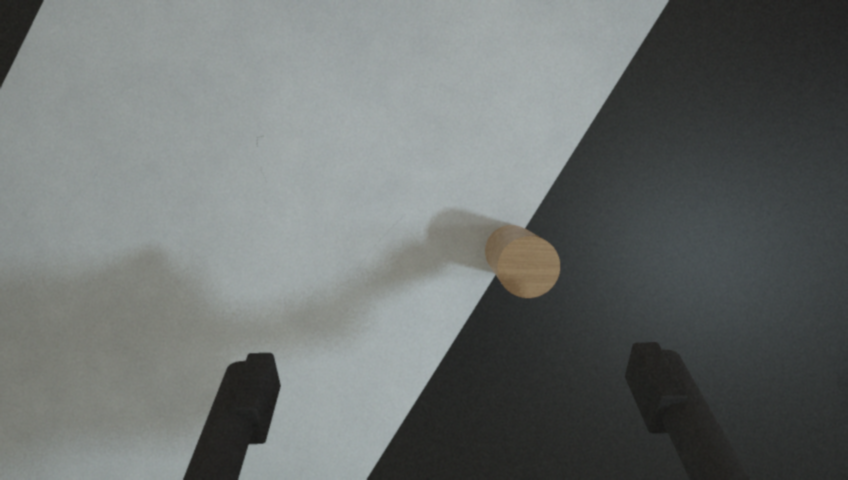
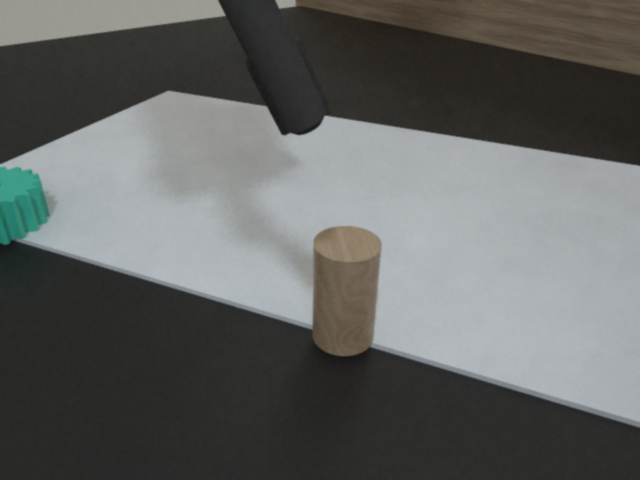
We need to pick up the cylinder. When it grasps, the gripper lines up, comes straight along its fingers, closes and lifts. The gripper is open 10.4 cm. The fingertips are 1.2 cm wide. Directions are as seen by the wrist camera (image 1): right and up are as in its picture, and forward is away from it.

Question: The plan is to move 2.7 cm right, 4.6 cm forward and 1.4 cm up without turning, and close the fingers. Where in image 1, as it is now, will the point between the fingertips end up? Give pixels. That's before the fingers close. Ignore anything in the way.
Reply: (518, 300)

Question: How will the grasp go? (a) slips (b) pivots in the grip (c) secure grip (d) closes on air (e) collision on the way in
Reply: d
